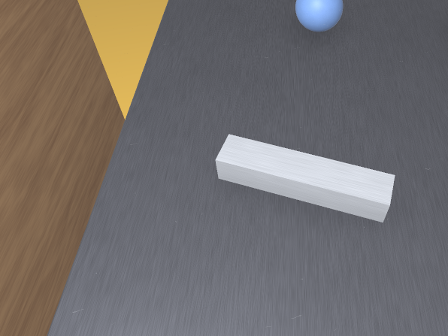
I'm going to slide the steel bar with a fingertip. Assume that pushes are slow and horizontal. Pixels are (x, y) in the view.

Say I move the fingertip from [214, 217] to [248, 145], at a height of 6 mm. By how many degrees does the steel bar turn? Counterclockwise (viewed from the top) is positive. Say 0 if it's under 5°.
-26
